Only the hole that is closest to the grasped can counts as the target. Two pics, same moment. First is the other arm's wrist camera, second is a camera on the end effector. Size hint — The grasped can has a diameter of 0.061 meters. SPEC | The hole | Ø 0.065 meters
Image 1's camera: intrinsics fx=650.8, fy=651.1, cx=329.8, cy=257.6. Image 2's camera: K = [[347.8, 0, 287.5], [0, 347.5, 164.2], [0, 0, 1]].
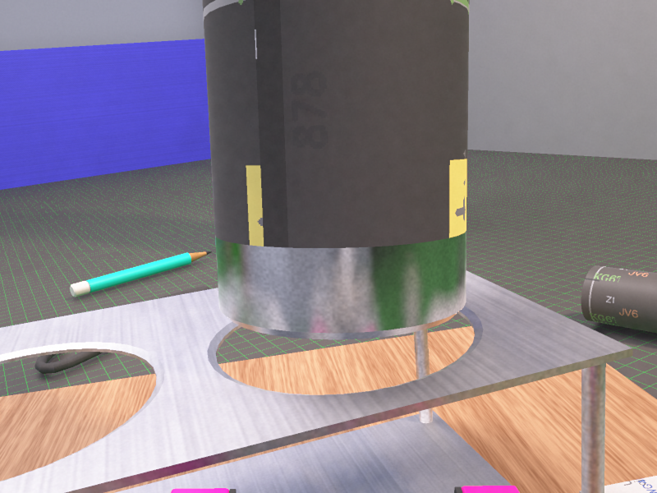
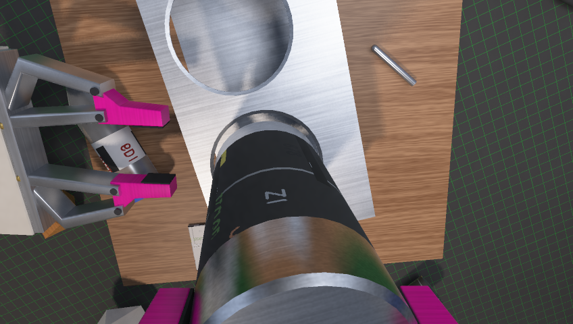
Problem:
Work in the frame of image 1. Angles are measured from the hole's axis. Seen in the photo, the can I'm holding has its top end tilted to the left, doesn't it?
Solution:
No
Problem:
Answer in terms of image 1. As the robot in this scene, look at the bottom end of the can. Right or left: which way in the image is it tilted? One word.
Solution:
left
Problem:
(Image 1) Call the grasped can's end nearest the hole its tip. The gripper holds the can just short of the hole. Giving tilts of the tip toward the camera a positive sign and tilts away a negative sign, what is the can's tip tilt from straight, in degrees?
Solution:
+5°
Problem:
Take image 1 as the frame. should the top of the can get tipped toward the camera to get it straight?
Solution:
yes
